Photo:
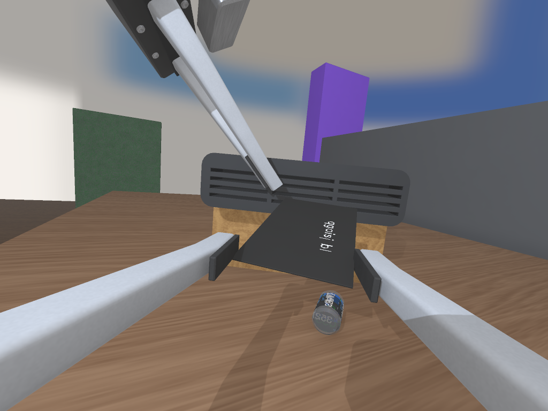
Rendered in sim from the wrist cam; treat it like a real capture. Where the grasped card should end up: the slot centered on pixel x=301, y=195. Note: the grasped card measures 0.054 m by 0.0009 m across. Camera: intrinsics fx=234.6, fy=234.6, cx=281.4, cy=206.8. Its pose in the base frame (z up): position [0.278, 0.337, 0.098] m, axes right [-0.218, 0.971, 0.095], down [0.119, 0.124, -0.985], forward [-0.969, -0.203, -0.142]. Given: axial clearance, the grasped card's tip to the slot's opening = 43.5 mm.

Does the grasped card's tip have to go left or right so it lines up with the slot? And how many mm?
13.7 mm left
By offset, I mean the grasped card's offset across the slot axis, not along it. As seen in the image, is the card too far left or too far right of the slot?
Too far right
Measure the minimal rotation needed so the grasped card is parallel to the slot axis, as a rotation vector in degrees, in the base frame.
[2, -15, 11]
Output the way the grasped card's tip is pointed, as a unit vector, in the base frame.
[-0.96, 0.07, 0.26]
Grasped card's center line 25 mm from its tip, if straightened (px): (322, 208)
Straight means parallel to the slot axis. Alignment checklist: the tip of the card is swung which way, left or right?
right
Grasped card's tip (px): (319, 203)
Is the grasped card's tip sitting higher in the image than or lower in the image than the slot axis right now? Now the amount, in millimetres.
1.9 mm lower
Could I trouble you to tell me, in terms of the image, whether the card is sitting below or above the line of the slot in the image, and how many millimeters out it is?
Below, 1.9 mm
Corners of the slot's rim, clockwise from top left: (272, 191), (332, 197), (331, 200), (272, 194)
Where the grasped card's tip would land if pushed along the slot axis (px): (316, 197)
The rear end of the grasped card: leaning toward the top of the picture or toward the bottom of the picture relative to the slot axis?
Down
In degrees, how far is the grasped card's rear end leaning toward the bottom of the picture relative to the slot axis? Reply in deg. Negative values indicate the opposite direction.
14
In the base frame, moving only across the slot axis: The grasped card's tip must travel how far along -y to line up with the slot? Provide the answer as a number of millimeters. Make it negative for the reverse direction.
13.7
